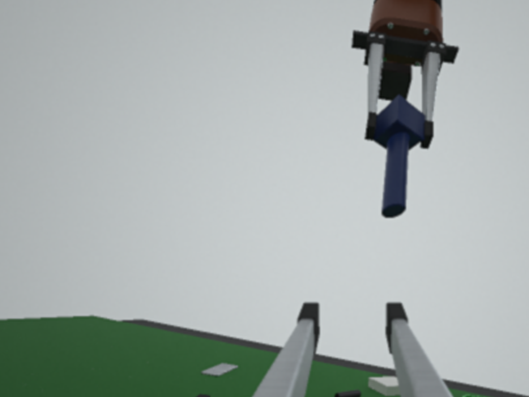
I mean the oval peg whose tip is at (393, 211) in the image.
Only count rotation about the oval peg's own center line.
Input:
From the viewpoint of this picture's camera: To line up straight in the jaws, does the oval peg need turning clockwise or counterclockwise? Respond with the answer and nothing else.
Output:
Counterclockwise
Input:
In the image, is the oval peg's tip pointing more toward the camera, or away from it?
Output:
Toward
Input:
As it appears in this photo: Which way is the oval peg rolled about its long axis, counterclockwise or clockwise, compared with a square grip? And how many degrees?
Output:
Clockwise, 32 degrees
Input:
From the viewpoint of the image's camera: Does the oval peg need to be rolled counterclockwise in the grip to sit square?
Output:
Yes
